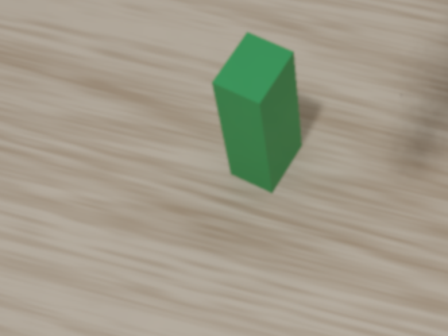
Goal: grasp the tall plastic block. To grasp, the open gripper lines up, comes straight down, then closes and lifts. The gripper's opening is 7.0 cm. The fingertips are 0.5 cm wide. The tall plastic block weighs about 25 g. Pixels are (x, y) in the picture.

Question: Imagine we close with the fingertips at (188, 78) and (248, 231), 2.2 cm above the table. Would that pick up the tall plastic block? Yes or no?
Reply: No
